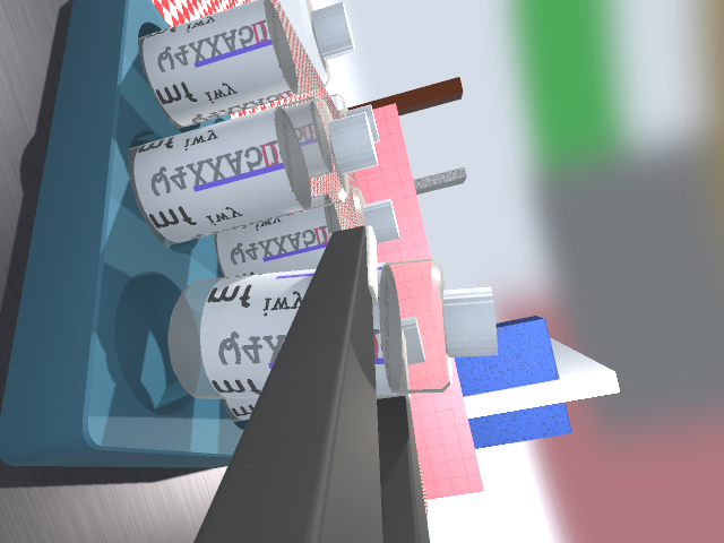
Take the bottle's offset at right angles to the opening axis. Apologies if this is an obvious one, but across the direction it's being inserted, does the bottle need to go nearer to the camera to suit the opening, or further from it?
nearer
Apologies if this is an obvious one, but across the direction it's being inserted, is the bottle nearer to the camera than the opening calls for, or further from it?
further
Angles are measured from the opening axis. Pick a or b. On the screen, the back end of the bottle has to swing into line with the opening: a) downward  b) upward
b
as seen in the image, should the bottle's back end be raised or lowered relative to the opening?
it should be raised.
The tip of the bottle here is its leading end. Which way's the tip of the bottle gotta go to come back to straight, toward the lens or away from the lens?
Toward
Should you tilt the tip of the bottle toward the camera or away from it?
toward
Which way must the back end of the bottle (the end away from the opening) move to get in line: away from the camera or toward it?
Away from the camera
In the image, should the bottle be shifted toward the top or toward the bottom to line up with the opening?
Toward the top
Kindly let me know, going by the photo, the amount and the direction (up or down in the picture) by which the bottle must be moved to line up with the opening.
Up, 1.5 mm
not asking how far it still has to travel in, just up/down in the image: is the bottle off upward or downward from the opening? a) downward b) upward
a
